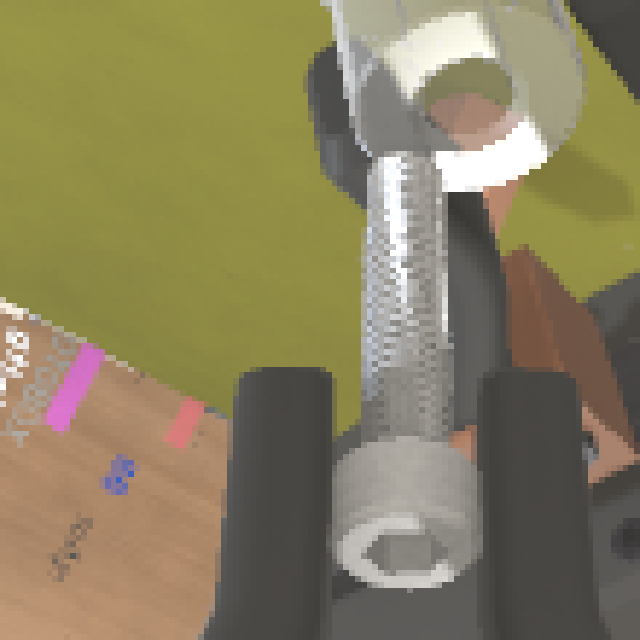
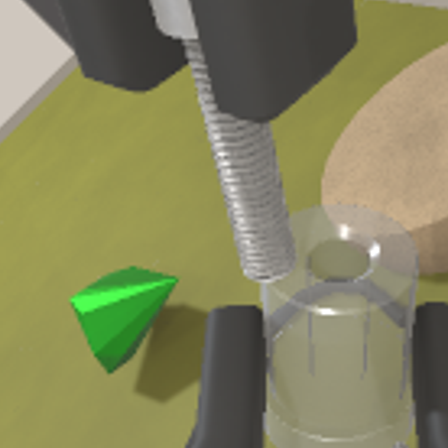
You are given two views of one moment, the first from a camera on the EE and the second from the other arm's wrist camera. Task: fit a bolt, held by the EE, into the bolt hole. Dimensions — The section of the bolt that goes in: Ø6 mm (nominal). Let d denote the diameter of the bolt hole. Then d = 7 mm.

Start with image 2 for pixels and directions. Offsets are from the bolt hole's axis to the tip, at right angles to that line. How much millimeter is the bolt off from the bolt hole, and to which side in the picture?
7.3 mm to the left

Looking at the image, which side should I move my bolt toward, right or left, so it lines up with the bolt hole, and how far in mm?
Right, 7.3 mm

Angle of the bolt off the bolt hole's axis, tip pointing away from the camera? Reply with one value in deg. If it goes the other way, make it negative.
-4.2

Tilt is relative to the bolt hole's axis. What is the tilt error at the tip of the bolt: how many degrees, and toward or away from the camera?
4.2° toward the camera

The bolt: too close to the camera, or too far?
Too close

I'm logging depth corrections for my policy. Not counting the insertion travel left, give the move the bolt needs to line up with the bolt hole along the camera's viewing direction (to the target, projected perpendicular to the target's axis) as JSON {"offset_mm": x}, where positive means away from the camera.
{"offset_mm": 2.0}
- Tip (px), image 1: (405, 178)
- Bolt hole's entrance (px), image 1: (470, 106)
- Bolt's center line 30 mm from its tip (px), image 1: (406, 511)
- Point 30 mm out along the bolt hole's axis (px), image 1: (556, 429)
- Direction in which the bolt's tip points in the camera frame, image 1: [0.00, -0.75, 0.66]
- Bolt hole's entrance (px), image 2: (338, 253)
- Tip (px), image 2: (270, 265)
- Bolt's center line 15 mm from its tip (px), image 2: (242, 143)
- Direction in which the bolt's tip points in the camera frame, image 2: [0.13, 0.74, 0.66]
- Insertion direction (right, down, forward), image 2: [0.01, 0.70, 0.72]
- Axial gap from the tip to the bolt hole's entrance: 0.06 cm
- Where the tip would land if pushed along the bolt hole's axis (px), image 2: (270, 269)
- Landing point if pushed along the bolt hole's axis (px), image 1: (404, 173)

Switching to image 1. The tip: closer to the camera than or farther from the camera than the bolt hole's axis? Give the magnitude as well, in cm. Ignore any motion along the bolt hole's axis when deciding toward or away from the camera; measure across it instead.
Farther, 0.49 cm
